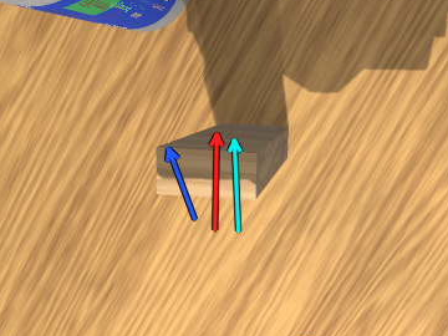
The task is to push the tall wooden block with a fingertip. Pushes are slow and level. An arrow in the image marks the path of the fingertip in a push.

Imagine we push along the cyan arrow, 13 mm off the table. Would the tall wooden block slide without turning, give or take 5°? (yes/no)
no

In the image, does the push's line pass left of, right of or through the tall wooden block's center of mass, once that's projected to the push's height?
Left of it

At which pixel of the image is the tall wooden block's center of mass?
[236, 153]

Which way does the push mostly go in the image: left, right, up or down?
up
